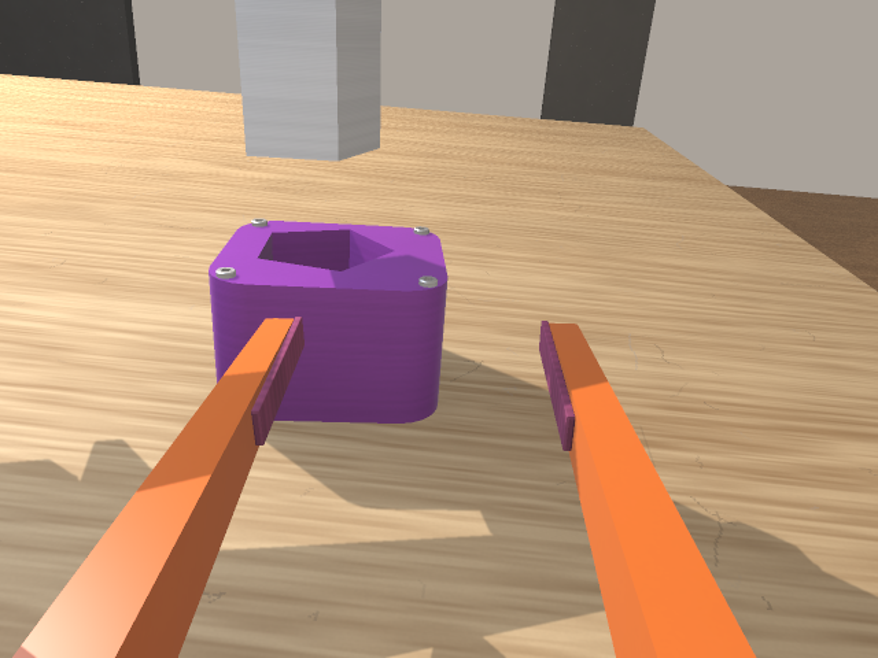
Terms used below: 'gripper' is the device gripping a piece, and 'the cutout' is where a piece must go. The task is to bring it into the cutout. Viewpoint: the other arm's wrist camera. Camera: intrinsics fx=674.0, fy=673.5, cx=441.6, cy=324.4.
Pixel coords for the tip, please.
[307, 147]
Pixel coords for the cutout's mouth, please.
[323, 247]
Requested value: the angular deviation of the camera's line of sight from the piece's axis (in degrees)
80
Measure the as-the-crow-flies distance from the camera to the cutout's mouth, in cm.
19.7 cm
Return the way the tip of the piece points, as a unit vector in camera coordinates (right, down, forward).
[-0.04, 0.91, 0.41]
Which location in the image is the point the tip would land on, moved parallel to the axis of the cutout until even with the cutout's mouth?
[308, 245]
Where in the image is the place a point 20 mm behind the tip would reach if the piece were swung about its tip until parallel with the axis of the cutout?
[307, 69]
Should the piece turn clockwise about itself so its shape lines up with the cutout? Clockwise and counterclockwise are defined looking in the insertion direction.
Yes
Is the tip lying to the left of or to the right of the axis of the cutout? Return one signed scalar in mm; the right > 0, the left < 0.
-4.2
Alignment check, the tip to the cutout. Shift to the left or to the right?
Right
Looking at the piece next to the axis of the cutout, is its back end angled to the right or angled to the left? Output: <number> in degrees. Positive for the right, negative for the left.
-1
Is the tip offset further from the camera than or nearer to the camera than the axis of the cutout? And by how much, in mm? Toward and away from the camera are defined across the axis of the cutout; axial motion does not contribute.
1.6 mm further
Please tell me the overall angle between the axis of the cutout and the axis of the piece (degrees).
1
